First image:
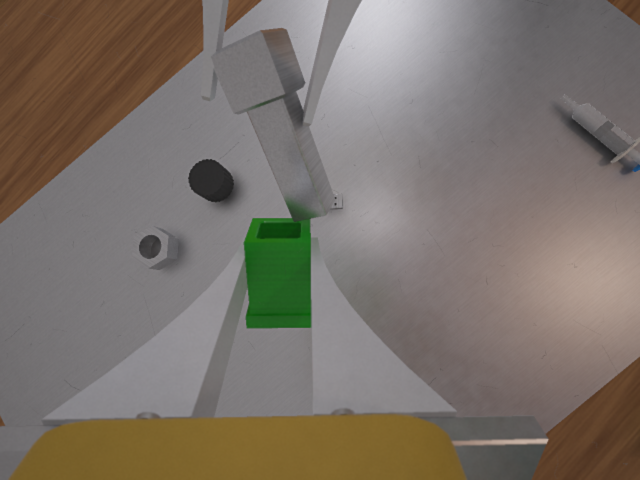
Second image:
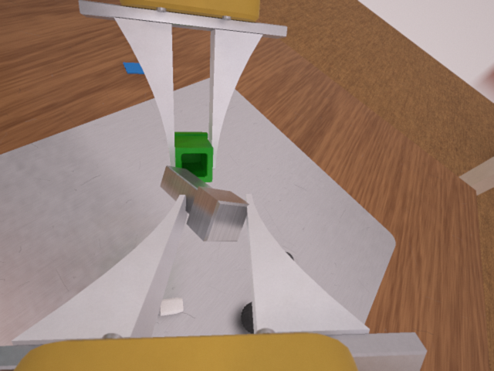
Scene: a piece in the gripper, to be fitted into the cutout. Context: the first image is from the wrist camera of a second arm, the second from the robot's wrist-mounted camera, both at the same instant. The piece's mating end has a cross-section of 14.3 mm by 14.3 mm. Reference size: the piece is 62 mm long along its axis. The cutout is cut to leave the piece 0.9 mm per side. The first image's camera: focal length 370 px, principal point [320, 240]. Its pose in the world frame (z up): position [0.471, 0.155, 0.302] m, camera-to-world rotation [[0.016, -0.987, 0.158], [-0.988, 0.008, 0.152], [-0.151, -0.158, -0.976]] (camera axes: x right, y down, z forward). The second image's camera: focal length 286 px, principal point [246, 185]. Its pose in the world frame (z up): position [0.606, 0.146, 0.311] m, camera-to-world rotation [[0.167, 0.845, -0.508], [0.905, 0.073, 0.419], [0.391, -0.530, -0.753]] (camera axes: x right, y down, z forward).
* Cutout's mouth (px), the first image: [279, 229]
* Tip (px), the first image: [315, 210]
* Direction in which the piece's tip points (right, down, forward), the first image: [0.34, 0.85, 0.41]
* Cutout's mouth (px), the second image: [194, 165]
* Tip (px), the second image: [173, 177]
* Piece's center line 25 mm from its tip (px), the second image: [191, 193]
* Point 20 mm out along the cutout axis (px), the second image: [198, 177]
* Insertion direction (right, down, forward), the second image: [-0.28, -0.40, 0.87]
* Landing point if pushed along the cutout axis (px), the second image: [172, 174]
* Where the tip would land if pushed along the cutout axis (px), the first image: [315, 223]

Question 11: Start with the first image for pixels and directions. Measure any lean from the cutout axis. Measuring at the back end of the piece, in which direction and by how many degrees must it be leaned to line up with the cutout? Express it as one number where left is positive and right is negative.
-20.3°

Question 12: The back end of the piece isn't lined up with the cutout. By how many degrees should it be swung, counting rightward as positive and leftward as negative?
+20.3°

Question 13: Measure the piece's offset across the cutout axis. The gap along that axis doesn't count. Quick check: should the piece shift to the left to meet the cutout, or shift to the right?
It should shift to the left.

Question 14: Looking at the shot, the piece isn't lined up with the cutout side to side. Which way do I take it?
Left

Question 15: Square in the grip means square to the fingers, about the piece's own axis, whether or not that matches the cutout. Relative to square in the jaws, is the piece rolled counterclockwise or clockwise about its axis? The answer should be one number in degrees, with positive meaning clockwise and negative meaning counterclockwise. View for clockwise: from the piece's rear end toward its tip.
24.5

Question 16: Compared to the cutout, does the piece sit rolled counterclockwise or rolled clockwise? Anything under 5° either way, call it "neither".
Clockwise

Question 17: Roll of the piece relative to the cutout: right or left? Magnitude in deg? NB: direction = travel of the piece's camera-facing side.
19.3° left

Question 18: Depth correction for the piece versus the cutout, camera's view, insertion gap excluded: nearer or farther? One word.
nearer
